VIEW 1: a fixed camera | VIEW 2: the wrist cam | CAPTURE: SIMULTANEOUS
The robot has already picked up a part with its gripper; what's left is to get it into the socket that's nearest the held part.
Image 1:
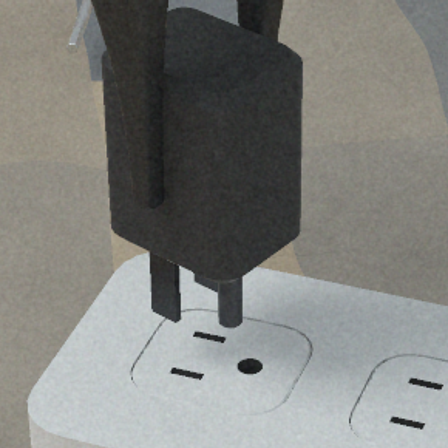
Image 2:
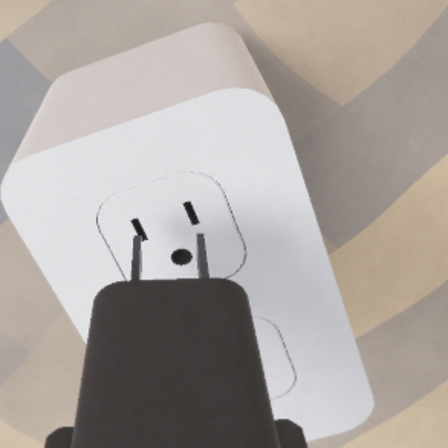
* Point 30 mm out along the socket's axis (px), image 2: [177, 354]
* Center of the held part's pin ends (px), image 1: [207, 311]
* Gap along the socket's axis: 0.0114 m
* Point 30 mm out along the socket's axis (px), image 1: [220, 235]
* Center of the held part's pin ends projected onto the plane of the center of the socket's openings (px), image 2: [168, 228]
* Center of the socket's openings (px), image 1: [222, 360]
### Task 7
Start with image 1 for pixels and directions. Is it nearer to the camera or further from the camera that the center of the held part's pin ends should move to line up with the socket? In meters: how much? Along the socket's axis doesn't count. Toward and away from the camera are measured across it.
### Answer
0.0011 m nearer
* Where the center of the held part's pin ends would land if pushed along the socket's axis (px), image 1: [208, 357]
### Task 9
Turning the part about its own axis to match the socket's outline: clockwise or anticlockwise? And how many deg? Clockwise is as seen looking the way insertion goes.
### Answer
19 deg anticlockwise
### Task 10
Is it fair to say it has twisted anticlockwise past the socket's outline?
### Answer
No
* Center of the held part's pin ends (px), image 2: [169, 265]
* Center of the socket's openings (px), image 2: [172, 238]
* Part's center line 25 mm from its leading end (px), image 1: [205, 204]
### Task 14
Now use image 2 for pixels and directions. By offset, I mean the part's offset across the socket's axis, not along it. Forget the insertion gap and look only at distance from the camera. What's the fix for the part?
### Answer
Move it away from the camera.
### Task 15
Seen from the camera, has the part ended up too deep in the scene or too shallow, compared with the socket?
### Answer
Too shallow
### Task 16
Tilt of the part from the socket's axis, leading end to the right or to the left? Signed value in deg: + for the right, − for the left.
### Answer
0
